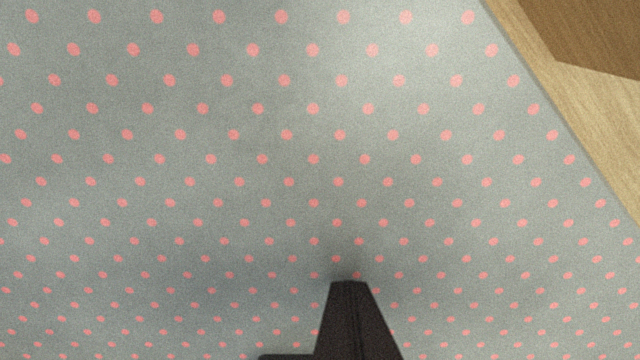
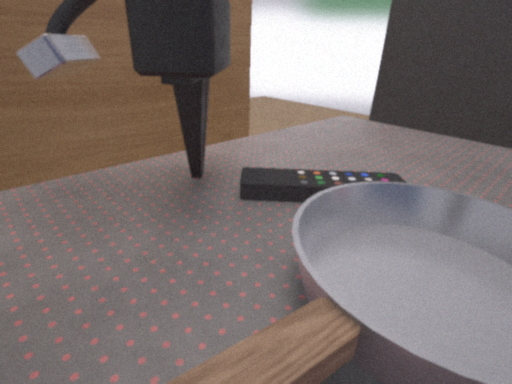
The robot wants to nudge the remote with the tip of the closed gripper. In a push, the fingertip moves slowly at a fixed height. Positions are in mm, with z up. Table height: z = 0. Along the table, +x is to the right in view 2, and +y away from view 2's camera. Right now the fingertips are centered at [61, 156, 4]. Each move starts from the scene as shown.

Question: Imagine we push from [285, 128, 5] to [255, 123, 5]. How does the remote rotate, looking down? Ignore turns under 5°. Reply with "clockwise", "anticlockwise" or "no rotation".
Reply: no rotation

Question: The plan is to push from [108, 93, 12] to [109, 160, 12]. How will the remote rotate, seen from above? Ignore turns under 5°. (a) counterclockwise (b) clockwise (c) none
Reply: b

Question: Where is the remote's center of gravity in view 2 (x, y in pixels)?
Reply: [322, 185]

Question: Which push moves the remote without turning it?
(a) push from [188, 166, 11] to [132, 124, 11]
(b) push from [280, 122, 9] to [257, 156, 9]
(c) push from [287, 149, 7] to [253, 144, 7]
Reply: (c)

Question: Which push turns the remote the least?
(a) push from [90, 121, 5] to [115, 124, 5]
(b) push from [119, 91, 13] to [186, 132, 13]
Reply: (a)

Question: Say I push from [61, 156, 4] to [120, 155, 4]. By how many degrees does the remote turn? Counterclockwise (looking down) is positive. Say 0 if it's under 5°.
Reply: 0
